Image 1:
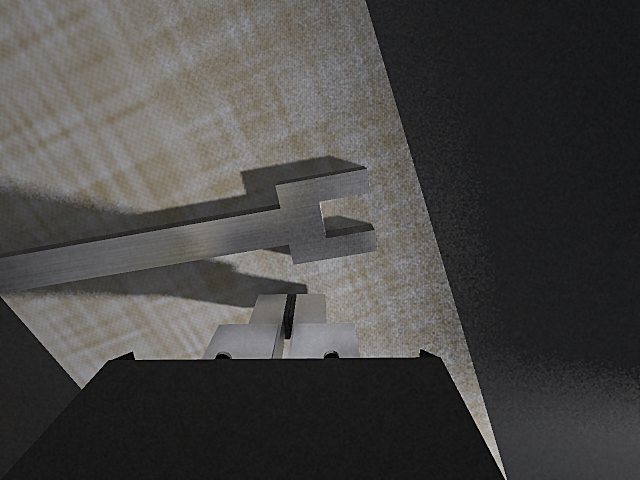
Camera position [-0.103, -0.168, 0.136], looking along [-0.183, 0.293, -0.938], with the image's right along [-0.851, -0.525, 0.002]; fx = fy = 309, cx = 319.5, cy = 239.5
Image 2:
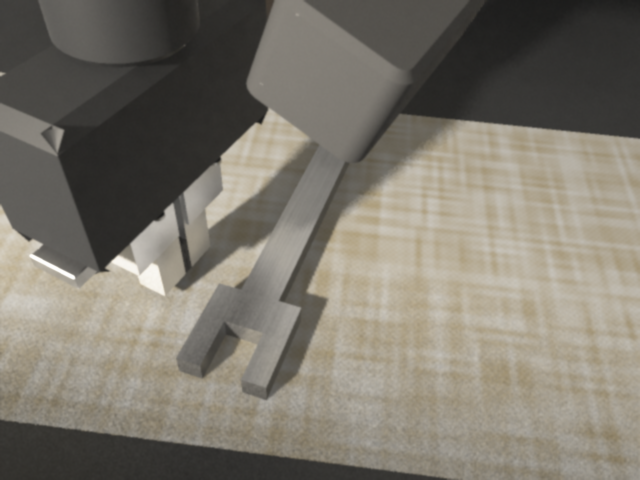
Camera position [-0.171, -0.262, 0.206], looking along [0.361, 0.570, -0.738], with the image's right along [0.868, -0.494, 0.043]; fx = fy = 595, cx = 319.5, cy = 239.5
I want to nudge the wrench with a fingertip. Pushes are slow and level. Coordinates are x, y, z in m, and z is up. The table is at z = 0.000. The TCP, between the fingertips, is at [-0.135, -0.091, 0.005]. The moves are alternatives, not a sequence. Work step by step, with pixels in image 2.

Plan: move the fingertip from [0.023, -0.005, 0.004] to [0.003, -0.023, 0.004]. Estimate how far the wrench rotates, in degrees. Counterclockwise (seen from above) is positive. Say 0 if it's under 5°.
Center of mass: [301, 219]
Path: [373, 79] to [360, 104]
The line of the push goes through the center of mass.
That leaves almost no lever to turn it.
Answer: 0

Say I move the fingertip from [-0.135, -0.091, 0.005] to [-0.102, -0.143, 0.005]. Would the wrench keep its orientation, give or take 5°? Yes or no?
Center of mass: [301, 219]
Path: [176, 265] to [299, 324]
Looking along the push, its line passes 0.052 m right of the center of mass.
Pushing on the right turns it counterclockwise.
Answer: No

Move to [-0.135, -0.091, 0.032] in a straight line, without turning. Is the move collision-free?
Path of the gripper's tip: [176, 265] to [167, 223]
Height above the table: 0.005 m to 0.032 m
Nothing is in the way.
Answer: Yes.

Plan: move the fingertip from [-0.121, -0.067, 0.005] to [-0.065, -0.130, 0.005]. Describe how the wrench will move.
Center of mass: [301, 219]
Path: [187, 220] to [361, 269]
Looking along the push, its line passes 0.020 m right of the center of mass.
Pushing on the right turns it counterclockwise.
Answer: It slides, and turns counterclockwise by about 25° (seen from above).

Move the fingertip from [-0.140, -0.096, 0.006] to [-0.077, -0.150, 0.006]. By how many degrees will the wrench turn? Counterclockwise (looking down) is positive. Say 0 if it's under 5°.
Center of mass: [301, 219]
Path: [169, 277] to [362, 313]
Looking along the push, its line passes 0.048 m right of the center of mass.
Pushing on the right turns it counterclockwise.
Answer: 32

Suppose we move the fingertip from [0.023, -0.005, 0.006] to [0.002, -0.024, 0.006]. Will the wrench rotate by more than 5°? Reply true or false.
Center of mass: [301, 219]
Path: [373, 77] to [360, 103]
The line of the push goes through the center of mass.
That leaves almost no lever to turn it.
Answer: false
